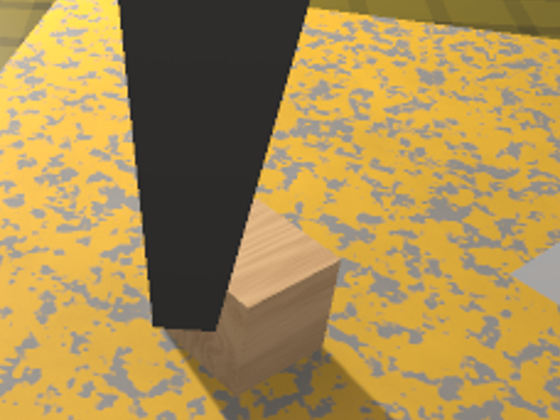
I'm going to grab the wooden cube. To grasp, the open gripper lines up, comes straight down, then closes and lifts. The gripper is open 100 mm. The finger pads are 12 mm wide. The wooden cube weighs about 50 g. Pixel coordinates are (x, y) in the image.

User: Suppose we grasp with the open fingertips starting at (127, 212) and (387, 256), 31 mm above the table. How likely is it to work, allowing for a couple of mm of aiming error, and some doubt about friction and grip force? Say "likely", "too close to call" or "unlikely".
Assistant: unlikely
